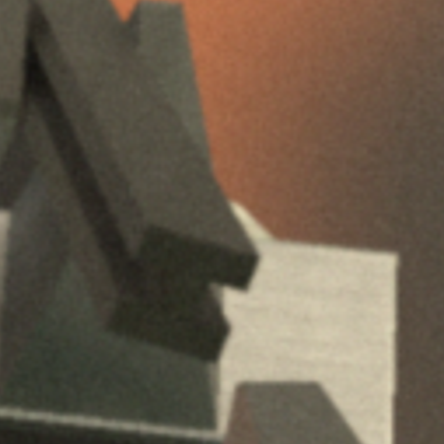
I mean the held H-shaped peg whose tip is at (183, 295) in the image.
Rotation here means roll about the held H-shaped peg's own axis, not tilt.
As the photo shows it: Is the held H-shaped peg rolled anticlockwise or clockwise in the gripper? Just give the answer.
clockwise
